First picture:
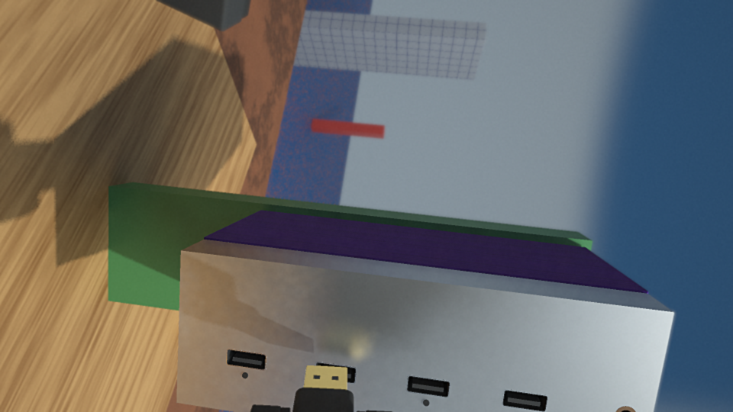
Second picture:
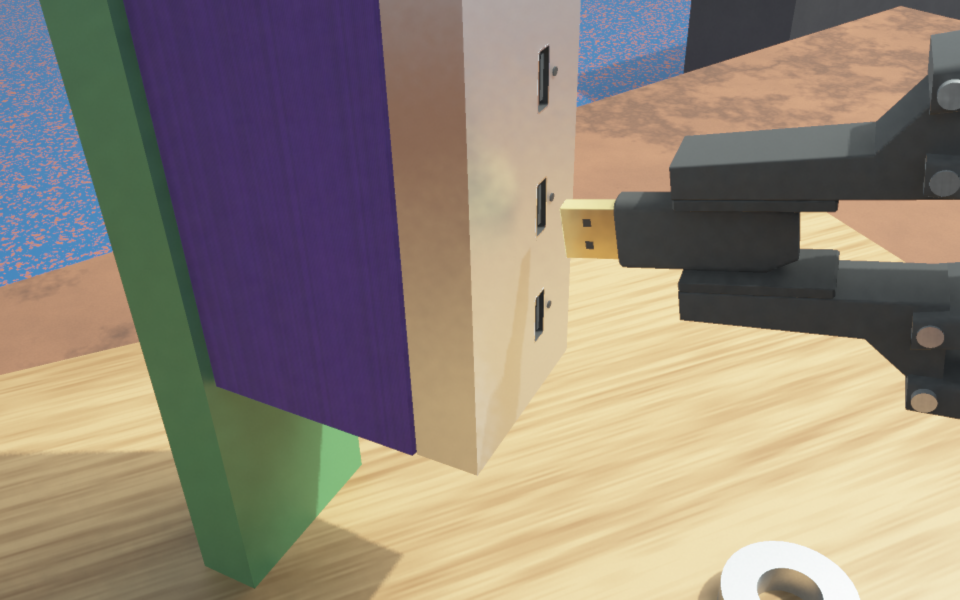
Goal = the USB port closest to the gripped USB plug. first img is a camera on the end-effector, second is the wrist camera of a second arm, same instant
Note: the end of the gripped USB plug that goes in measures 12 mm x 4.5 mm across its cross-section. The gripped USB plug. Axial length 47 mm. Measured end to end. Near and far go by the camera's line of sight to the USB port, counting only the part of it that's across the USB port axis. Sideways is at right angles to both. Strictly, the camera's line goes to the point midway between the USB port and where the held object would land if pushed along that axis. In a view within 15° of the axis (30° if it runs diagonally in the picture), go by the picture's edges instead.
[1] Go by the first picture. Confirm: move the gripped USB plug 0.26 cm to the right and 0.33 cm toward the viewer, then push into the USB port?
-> No. That move goes the wrong way. Swing the gripped USB plug's tail end 10° to the left and 3° toward the viewer, pivoting on its leading end. Move the gripped USB plug 0.26 cm to the right and 0.33 cm away from the viewer. Then push it straight in.
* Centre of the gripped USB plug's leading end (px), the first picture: (326, 372)
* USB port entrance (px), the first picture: (335, 372)
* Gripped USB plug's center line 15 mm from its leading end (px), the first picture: (323, 406)
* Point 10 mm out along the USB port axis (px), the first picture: (329, 389)
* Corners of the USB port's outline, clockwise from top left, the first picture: (316, 362), (356, 368), (354, 383), (315, 377)
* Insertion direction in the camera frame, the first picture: [0.12, -0.15, 0.98]
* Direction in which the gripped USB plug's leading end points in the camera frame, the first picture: [-0.04, -0.26, 0.96]
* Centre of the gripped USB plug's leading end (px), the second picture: (565, 228)
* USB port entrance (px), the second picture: (541, 207)
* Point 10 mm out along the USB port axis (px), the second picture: (583, 216)
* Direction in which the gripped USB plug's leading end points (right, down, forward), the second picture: [-0.91, -0.05, 0.40]
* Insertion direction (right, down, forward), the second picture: [-0.89, -0.24, 0.39]
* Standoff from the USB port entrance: 0.74 cm
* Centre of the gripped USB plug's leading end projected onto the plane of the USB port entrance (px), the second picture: (533, 221)
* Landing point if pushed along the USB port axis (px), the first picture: (331, 360)
